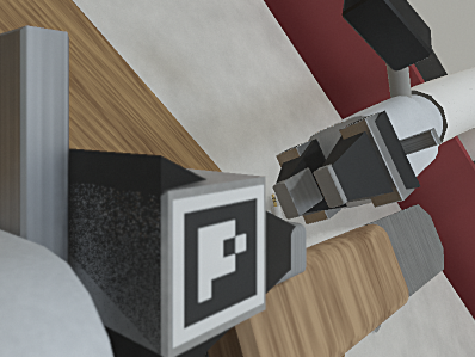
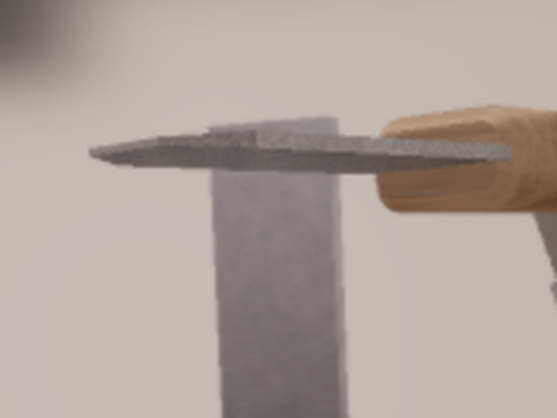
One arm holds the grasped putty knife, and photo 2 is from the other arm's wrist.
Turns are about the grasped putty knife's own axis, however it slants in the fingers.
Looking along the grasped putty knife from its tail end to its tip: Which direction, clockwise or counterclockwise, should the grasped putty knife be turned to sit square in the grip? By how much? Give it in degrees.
clockwise, 22°
